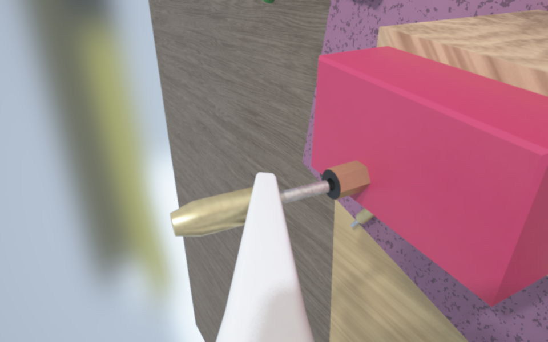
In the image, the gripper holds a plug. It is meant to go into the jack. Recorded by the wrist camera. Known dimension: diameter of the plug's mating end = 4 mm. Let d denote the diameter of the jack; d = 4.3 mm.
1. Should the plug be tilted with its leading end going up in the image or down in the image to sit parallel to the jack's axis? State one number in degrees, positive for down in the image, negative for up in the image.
-3
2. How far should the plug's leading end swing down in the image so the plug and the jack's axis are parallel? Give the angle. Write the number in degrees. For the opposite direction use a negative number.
-3
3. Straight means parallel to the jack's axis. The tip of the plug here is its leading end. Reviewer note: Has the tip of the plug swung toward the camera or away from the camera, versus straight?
The tip has swung 7° toward the camera.
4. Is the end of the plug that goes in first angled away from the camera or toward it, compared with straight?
toward
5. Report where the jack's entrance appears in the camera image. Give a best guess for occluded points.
(331, 184)
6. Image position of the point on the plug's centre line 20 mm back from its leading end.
(269, 200)
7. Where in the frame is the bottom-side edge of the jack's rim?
(333, 190)
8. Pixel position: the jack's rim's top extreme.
(329, 178)
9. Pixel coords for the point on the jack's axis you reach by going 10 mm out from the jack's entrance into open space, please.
(304, 192)
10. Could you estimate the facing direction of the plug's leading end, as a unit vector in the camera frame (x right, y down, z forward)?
[0.92, -0.21, 0.32]
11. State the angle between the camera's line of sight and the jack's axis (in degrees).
57
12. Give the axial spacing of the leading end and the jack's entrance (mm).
1.6
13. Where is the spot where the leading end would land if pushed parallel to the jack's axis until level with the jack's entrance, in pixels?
(331, 184)
